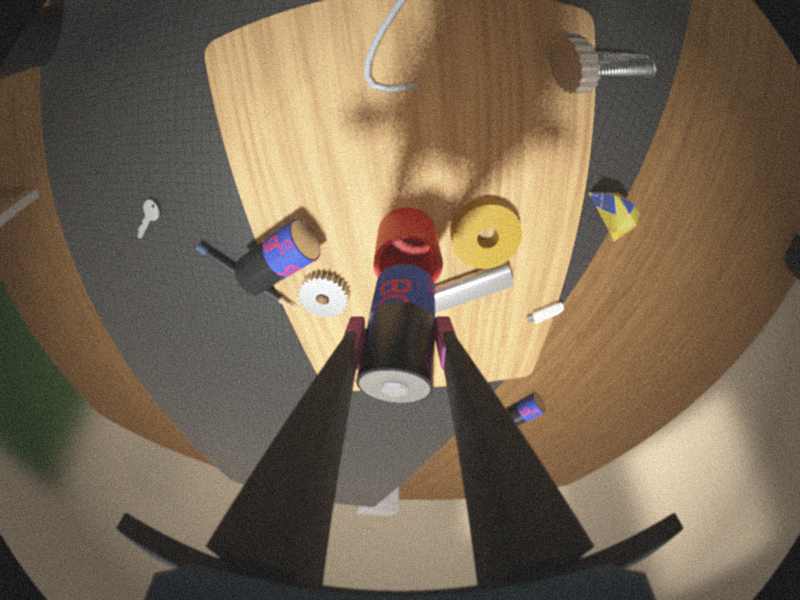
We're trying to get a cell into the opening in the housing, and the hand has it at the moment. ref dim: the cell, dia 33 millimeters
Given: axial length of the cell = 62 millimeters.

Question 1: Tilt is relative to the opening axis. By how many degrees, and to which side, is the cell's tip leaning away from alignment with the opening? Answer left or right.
5 degrees, right

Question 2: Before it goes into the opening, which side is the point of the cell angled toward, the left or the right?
It's angled toward the right.

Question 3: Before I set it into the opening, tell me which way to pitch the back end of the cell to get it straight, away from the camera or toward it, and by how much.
Toward the camera by 6°

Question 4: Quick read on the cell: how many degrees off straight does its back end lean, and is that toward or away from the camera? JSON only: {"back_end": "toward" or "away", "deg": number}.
{"back_end": "away", "deg": 6}

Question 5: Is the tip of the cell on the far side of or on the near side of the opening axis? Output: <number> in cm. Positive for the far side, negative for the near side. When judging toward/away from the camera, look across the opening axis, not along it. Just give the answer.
0.18

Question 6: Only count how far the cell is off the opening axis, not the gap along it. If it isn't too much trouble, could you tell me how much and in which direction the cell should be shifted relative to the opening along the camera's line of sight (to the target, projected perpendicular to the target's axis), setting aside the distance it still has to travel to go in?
1.8 mm toward the camera

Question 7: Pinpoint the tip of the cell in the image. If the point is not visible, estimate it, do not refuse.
(405, 287)

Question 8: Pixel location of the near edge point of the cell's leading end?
(404, 264)

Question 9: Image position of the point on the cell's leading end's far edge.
(406, 307)

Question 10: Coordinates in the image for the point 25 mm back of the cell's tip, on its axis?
(401, 322)

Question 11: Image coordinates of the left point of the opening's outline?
(378, 267)

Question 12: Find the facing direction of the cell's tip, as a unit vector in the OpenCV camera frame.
[0.09, -0.72, 0.69]

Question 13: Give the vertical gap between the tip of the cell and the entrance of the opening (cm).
1.80

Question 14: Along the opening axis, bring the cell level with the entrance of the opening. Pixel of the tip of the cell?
(405, 268)
